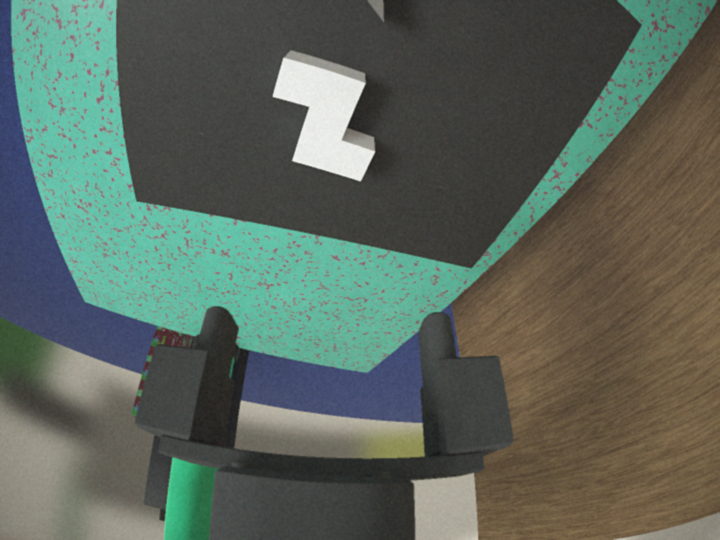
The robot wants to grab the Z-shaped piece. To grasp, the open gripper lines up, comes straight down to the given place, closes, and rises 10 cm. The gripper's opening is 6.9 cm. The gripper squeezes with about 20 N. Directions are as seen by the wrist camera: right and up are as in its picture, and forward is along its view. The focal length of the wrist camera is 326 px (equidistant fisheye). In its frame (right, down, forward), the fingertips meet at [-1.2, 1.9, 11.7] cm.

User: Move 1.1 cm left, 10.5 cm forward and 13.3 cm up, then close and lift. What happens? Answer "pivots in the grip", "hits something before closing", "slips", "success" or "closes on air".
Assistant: success
